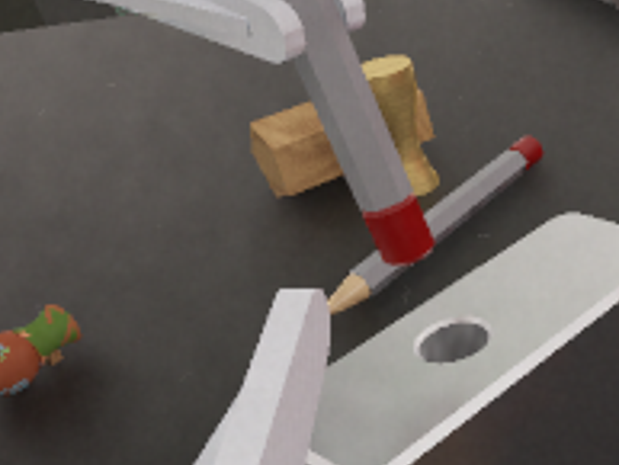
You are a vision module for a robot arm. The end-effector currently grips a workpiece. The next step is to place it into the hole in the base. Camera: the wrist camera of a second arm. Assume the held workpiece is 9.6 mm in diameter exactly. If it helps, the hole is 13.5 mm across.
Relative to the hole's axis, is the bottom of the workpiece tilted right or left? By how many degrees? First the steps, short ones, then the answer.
Bottom at [411, 255]
30 mm back along its center line: [342, 96]
If it were straight, that would be at [363, 96]
The difference has a component of 21.2 px left
At about 6.31 px/mm, that's 21.2 / 6.31 = 3.4 mm
Its upper end leans asin(3.4 / 30) = 7° that way, so its bottom points right
=> 7° right
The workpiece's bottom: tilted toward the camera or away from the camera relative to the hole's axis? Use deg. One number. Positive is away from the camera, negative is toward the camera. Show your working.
If it were straight, the workpiece would be seen about 62° from end-on
It's seen about 70° from end-on
Its upper end leans 70 - 62 = 8° away from the camera, so its bottom points toward the camera
=> -8
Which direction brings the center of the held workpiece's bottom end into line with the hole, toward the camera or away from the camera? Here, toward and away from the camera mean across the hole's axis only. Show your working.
Bottom at [411, 255], hole at [452, 338]
Gap along the axis ≈ 20.4 mm
Pushed straight in, it lands at [438, 348]
Its miss has a component of 5.2 px toward the camera
Scale that way ≈ 2.86 px/mm
Offset = 5.2 / 2.86 = 1.8 mm
=> Away
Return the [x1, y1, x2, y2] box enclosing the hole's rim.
[417, 318, 487, 360]
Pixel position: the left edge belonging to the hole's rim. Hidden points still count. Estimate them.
[418, 349]
